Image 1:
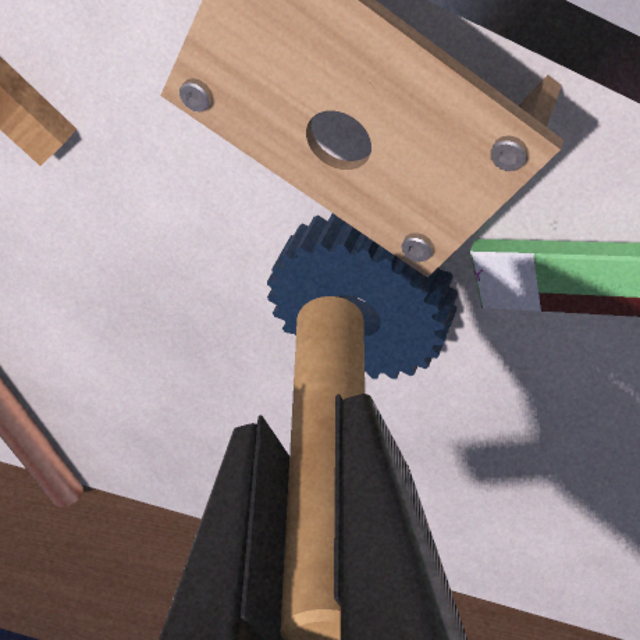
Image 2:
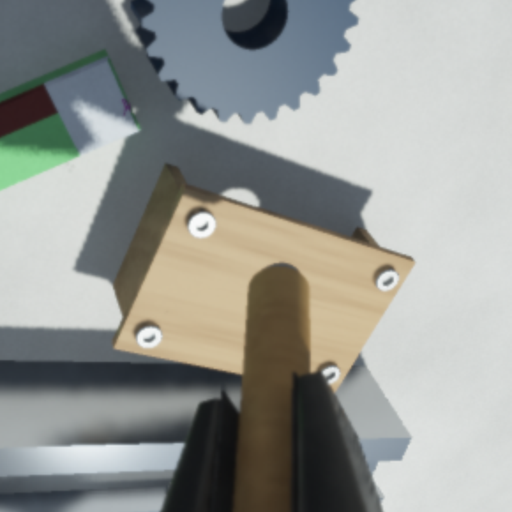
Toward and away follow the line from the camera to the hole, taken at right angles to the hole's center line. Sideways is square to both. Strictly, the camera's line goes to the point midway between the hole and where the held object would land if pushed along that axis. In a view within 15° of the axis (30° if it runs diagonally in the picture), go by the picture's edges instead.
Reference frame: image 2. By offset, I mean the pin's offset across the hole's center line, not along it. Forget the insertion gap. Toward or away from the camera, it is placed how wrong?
Too much toward the camera
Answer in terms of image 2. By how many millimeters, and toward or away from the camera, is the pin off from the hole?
18 mm toward the camera.
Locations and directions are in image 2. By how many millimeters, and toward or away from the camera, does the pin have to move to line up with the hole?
18 mm away from the camera.
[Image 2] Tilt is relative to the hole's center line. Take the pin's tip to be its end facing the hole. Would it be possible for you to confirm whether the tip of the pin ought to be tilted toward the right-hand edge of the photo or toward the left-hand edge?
It ought to be tilted toward the left-hand edge.
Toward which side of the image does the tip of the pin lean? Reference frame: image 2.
Right
